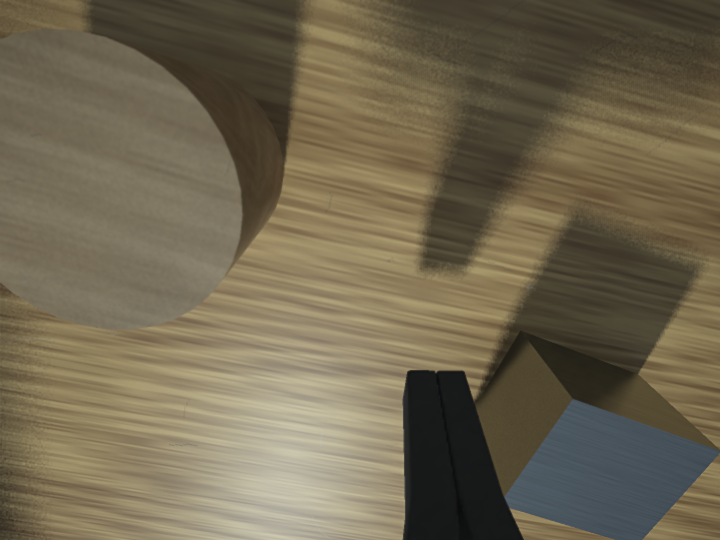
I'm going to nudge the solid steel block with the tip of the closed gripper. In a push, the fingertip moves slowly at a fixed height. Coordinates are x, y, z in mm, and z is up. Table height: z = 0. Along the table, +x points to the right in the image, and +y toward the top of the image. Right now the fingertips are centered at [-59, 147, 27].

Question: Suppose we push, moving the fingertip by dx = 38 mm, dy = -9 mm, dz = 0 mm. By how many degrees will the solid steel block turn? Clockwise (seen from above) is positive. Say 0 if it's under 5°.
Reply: 11

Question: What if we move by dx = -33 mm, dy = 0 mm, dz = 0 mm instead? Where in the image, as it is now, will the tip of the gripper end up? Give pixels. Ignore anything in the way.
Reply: [309, 387]

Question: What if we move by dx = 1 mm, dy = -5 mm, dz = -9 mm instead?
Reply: [428, 383]

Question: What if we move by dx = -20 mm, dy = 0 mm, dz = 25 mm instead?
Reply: [360, 461]

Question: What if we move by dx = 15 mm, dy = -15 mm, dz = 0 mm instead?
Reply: [482, 431]

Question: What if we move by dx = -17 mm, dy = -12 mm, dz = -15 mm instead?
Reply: [368, 389]

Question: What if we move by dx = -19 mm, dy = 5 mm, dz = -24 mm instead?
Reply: [360, 327]

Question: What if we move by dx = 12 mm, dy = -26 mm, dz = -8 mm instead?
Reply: [460, 438]

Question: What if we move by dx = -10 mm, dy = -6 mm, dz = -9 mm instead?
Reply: [391, 386]
